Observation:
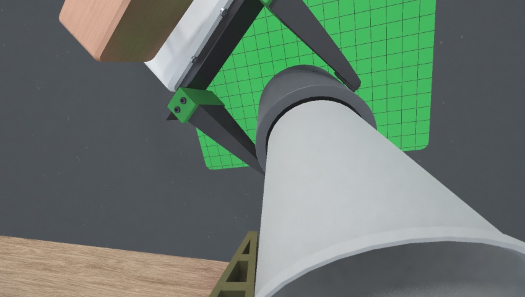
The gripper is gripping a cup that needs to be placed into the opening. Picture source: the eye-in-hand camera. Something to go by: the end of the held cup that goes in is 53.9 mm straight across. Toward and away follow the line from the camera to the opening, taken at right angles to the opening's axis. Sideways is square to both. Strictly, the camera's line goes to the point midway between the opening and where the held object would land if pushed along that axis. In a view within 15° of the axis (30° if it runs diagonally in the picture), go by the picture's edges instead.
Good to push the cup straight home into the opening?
Yes. It's lined up and straight, so guide it straight in.
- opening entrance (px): (315, 145)
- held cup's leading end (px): (316, 147)
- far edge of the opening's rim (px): (330, 182)
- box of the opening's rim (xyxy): [265, 96, 366, 185]
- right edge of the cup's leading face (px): (364, 129)
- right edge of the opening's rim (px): (365, 126)
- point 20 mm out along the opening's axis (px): (323, 165)
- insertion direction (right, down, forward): [0.00, -0.49, 0.87]
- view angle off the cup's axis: 31 degrees
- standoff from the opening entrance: 2.5 mm
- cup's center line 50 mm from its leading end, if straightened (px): (342, 213)
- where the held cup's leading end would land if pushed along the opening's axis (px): (315, 145)
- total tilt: 0 degrees
